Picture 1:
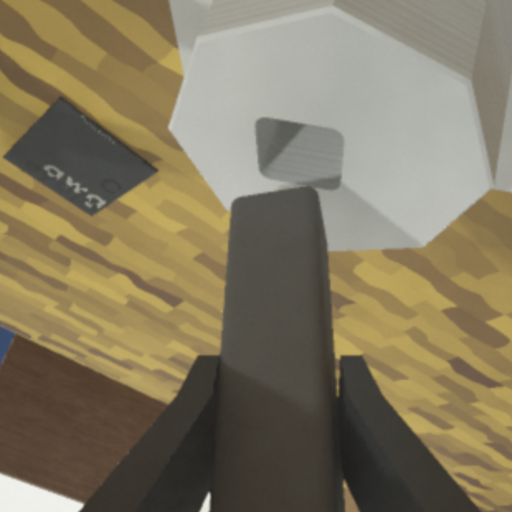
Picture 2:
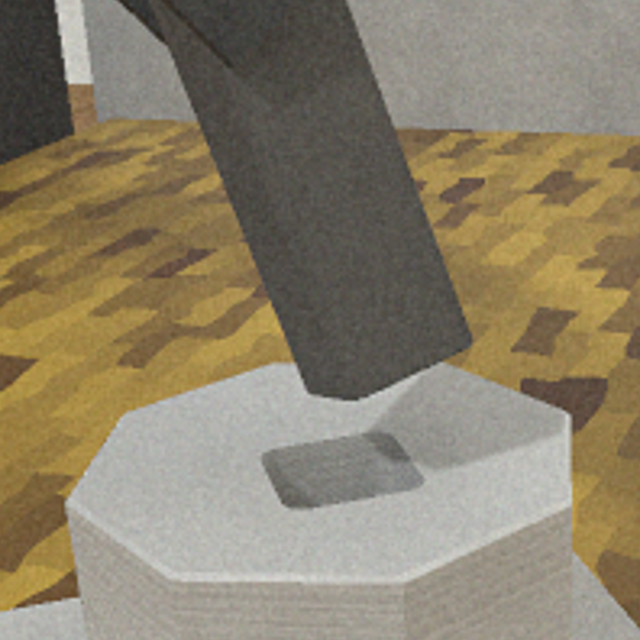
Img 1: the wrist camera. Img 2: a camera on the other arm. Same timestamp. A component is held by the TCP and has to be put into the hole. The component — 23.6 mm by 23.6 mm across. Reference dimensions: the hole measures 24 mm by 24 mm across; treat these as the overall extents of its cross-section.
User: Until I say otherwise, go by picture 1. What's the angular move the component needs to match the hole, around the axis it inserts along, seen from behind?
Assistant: 11.0 degrees clockwise
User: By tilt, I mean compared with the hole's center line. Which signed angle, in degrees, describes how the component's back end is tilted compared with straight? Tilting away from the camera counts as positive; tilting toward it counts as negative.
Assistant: -17.4°
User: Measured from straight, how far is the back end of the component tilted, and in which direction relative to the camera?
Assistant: 17.4°, toward the camera
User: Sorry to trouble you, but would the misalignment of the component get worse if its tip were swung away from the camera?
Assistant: Yes
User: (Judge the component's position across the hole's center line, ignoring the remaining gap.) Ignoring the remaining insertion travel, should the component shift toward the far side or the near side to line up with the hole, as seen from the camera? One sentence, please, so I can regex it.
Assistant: It should shift toward the near side.
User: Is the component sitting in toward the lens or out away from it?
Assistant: out
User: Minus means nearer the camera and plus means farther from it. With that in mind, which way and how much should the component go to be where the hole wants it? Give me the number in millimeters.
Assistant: -9.3 mm
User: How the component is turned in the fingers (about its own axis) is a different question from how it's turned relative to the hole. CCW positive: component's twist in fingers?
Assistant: +11.0°
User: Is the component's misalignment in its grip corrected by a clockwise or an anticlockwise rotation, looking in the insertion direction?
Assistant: Clockwise
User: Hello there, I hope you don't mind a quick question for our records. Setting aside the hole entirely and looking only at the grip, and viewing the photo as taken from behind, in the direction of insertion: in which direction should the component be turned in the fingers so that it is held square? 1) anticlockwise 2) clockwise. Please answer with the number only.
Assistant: 2
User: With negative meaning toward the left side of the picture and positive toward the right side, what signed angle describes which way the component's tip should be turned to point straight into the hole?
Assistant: +11.2°
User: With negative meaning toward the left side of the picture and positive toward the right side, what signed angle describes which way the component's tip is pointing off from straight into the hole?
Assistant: -11.2°
